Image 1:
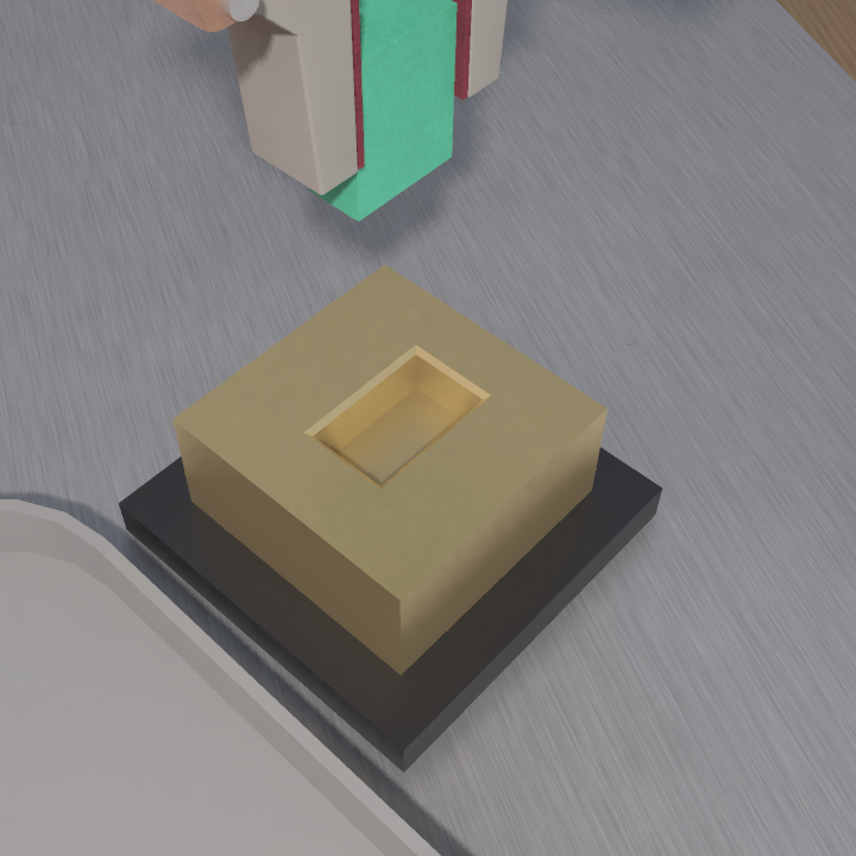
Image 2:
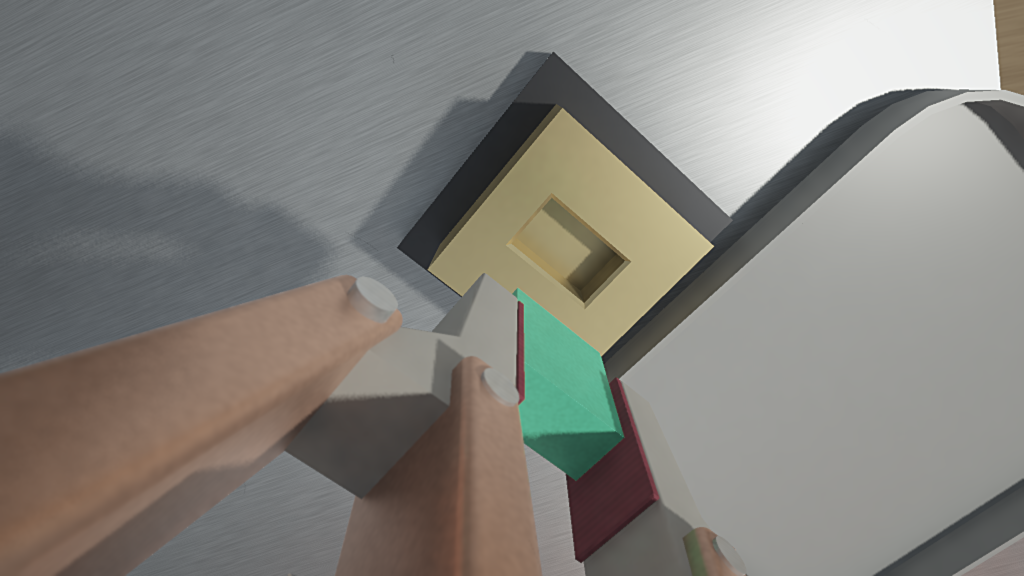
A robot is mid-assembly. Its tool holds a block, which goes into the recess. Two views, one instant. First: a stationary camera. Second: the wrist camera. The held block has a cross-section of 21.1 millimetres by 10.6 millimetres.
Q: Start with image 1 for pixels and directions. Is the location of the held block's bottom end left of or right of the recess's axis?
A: Left
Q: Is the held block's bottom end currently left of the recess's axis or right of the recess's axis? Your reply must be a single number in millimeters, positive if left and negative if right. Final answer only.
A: 2.3
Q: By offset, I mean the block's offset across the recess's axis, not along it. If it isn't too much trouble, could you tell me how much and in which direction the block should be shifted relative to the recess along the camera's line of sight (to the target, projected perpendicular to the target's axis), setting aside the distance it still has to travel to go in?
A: 9.3 mm toward the camera
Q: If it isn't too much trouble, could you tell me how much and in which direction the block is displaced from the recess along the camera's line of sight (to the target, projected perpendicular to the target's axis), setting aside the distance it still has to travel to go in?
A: 9.3 mm away from the camera
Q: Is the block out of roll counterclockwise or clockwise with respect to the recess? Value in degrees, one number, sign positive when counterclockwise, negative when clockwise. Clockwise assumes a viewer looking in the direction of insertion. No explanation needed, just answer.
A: 0
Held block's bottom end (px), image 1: [381, 173]
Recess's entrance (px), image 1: [399, 413]
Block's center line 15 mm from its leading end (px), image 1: [379, 92]
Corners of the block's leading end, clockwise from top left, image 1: [309, 190], [402, 128], [451, 157], [358, 221]
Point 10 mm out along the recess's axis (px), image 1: [398, 376]
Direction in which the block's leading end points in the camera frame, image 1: [-0.01, 0.64, 0.77]
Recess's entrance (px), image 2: [568, 253]
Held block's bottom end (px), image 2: [541, 339]
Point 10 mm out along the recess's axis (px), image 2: [572, 265]
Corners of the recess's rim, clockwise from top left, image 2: [551, 198], [625, 262], [584, 304], [511, 244]
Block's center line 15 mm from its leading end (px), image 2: [544, 379]
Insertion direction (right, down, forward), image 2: [0.02, -0.36, 0.93]
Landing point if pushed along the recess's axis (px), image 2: [535, 263]
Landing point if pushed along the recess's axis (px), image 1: [385, 375]
